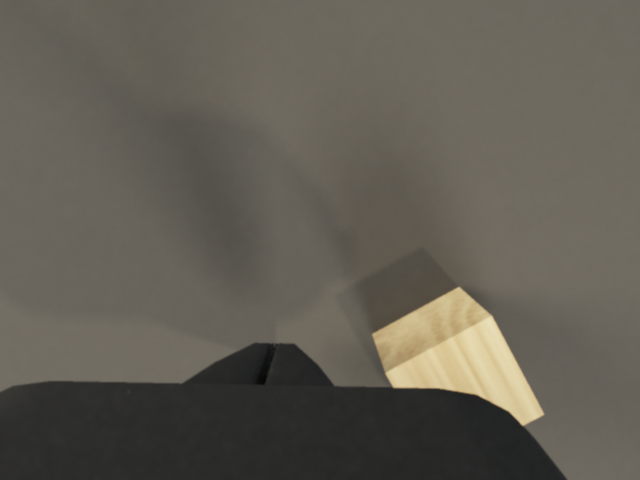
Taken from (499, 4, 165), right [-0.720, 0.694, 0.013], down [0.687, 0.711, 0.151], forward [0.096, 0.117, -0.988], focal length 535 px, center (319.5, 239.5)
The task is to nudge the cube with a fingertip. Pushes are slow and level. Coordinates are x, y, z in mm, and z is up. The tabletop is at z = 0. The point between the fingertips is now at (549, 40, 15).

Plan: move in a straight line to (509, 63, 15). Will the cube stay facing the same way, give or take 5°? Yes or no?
No

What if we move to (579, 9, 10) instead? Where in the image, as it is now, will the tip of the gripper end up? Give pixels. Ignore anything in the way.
(134, 355)

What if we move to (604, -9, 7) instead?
(38, 366)

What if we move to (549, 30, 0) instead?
(256, 327)
